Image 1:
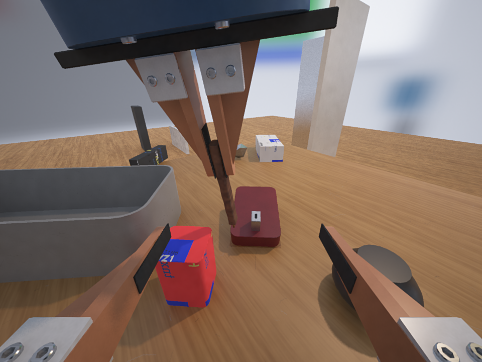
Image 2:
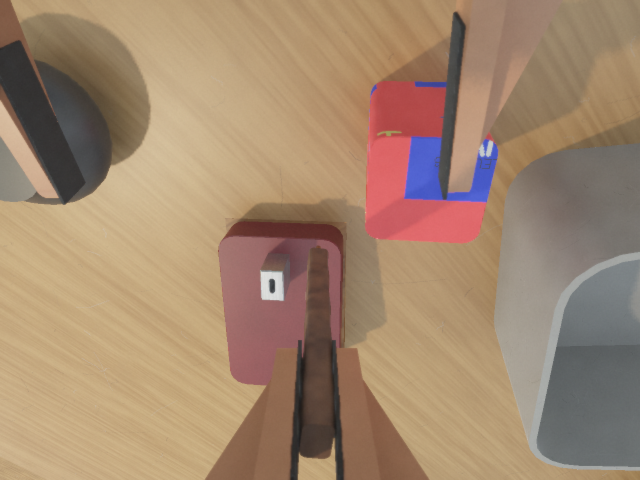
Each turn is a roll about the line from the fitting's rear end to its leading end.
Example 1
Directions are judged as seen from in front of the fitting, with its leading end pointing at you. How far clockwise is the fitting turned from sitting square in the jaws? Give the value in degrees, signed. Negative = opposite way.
-6.6
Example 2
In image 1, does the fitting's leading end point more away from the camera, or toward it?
away
